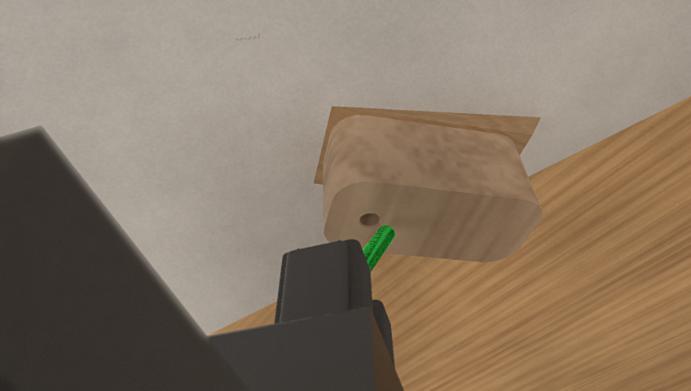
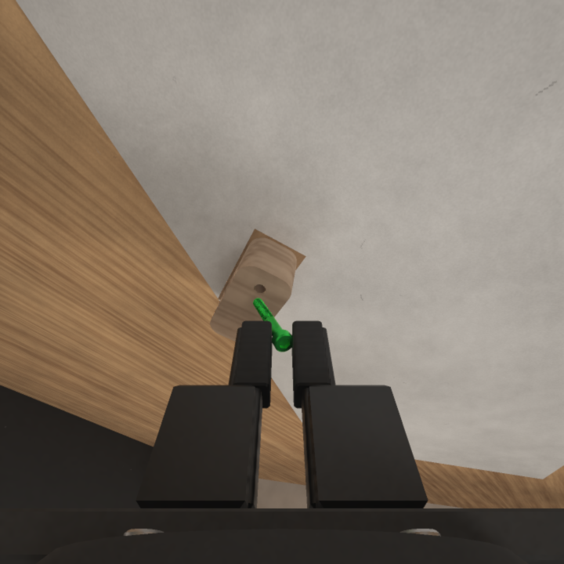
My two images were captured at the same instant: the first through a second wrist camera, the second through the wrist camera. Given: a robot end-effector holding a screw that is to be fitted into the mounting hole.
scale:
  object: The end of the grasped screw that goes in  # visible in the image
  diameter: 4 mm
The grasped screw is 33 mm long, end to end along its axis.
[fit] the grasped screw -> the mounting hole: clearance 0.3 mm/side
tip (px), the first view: (387, 232)
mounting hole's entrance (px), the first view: (370, 220)
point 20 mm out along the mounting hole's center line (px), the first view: (377, 298)
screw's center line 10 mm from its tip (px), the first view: (370, 255)
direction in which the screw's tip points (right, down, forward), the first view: [0.41, -0.40, 0.82]
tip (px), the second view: (257, 302)
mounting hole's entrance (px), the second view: (259, 289)
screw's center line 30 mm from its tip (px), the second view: (281, 339)
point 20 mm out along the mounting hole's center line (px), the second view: (248, 326)
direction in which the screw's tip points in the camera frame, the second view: [-0.33, -0.31, 0.89]
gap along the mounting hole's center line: 4.1 mm
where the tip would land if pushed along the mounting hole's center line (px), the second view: (259, 295)
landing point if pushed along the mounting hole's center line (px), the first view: (385, 218)
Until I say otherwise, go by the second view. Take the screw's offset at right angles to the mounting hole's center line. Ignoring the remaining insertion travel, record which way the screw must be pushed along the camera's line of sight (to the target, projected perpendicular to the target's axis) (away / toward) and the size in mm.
Toward, 3.4 mm
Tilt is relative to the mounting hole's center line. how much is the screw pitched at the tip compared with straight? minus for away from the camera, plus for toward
-28°
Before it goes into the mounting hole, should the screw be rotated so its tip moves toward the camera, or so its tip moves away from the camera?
It should be rotated so its tip moves toward the camera.
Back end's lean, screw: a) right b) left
a
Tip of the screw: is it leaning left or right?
Left.
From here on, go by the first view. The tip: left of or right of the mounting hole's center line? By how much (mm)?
right, 3.5 mm
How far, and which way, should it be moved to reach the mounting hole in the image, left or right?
3.5 mm left
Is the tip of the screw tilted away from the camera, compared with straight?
Yes
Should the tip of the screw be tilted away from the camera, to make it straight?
No
